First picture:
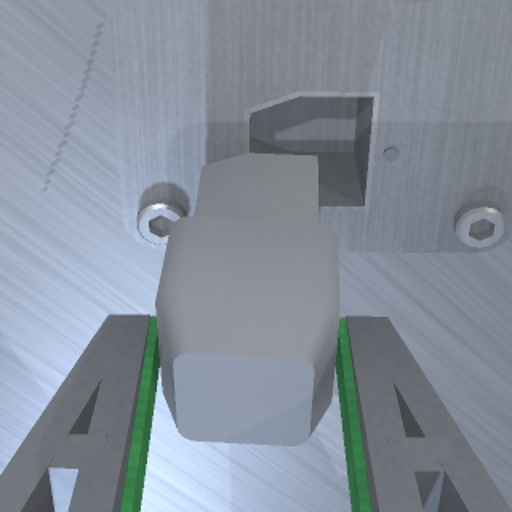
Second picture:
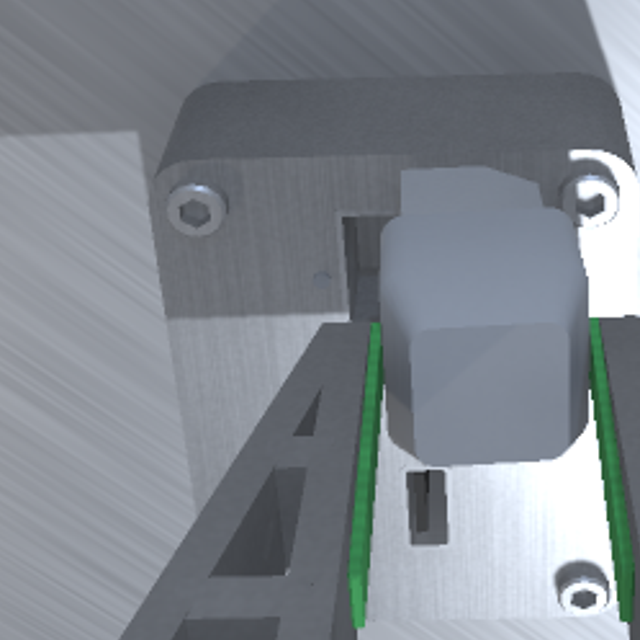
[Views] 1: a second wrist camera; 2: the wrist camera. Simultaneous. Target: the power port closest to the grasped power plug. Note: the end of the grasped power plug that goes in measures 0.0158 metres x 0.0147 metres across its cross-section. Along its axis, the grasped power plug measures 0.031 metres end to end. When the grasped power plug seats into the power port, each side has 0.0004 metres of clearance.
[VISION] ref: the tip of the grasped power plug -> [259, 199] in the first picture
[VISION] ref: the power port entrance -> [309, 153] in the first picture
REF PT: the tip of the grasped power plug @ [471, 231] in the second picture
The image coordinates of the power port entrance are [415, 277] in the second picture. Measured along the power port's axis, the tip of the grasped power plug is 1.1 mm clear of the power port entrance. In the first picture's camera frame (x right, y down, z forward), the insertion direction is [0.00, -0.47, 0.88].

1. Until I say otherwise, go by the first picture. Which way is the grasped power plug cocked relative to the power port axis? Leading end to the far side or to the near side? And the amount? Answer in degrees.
Near side, 6°

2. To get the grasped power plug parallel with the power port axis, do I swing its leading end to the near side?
No

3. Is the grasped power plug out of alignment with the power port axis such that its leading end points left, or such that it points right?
Right

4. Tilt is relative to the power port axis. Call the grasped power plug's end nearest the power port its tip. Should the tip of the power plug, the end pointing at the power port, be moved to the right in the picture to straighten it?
No

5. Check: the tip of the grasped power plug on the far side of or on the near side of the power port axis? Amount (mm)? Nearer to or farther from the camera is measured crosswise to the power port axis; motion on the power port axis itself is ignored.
Far side, 6.1 mm

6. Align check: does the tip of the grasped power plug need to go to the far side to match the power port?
No

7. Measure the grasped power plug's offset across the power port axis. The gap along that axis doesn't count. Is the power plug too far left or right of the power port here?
left

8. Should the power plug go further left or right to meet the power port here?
right
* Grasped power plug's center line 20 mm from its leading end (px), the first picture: [249, 317]
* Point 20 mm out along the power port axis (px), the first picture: [319, 250]
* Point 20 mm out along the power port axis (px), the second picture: [409, 396]
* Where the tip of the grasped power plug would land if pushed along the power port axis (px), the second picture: [471, 226]
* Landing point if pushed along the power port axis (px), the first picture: [259, 195]
